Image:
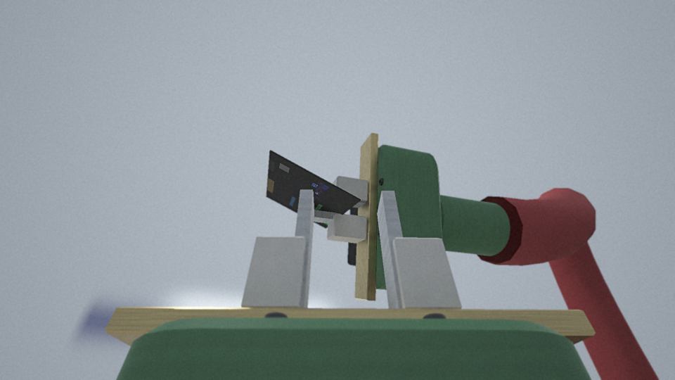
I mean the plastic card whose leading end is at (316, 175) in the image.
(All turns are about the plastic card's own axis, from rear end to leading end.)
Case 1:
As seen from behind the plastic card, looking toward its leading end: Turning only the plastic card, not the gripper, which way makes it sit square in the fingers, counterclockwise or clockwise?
Clockwise
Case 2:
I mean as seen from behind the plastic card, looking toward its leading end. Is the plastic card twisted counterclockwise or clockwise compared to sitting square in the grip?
Counterclockwise
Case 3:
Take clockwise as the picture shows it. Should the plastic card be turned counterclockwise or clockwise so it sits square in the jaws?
Counterclockwise
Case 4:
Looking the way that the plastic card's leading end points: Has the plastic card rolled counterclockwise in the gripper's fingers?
Yes
